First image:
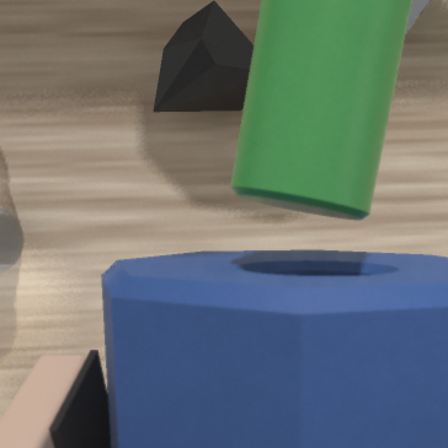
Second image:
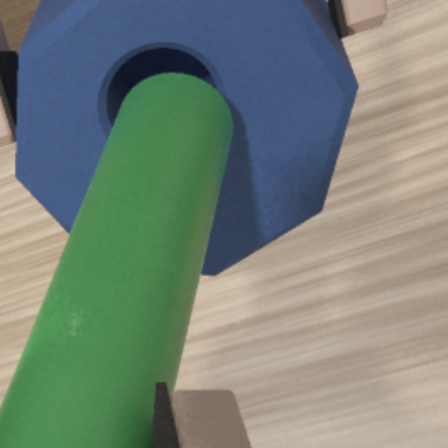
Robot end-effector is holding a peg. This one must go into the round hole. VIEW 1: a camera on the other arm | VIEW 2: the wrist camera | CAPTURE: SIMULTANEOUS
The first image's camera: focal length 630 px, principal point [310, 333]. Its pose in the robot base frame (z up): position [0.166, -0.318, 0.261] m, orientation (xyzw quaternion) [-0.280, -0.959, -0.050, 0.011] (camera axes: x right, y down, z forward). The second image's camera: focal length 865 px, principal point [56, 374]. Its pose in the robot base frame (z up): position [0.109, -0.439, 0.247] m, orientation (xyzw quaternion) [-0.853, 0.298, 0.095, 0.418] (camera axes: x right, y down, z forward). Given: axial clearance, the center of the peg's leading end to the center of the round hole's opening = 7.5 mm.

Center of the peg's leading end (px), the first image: [299, 208]
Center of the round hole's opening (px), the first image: [317, 267]
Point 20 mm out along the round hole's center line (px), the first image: [319, 105]
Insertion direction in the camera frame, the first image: [-0.01, 0.98, 0.20]
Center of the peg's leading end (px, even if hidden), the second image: [175, 124]
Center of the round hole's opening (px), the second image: [161, 106]
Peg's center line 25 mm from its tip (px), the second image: [145, 219]
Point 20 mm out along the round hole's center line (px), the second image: [157, 162]
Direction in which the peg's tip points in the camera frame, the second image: [0.25, -0.71, 0.65]
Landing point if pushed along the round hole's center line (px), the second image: [176, 104]
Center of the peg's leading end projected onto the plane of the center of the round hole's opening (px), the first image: [298, 266]
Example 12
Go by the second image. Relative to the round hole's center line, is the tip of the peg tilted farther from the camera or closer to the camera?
Closer
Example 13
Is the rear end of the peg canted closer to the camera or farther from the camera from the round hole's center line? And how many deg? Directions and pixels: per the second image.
7° farther
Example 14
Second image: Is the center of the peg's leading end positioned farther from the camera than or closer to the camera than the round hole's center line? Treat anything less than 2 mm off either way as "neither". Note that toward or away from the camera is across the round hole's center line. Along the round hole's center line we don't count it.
neither
